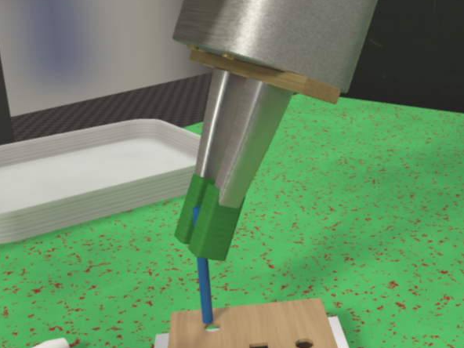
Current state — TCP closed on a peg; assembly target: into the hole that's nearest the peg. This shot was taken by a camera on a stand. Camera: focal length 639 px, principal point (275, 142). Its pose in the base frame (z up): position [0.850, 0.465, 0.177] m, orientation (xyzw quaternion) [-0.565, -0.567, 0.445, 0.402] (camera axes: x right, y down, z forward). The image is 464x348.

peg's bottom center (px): (207, 321)
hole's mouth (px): (212, 326)
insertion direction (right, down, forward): [0.05, 0.96, 0.28]
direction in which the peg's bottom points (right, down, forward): [0.06, 0.97, 0.23]
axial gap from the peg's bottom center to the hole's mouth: 0 mm
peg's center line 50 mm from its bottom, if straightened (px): (198, 216)
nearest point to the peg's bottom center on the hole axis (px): (212, 326)
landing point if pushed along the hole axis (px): (208, 322)

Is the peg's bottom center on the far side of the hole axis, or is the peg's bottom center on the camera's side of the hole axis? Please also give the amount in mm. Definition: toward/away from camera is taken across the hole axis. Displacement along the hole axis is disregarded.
far side, 4 mm

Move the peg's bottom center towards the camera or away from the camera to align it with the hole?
towards

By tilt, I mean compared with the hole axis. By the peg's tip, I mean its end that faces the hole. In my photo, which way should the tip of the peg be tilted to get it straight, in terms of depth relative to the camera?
Away from the camera

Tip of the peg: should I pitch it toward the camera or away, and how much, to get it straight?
Away, 3°

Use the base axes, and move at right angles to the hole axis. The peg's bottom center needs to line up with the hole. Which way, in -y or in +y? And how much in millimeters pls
+y, 3 mm

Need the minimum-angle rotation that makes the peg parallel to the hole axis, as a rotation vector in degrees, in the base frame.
[-1, 3, 0]

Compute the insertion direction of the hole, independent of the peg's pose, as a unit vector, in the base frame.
[0.00, 0.00, -1.00]

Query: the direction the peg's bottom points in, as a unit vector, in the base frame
[0.05, 0.01, -1.00]
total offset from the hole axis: 5 mm
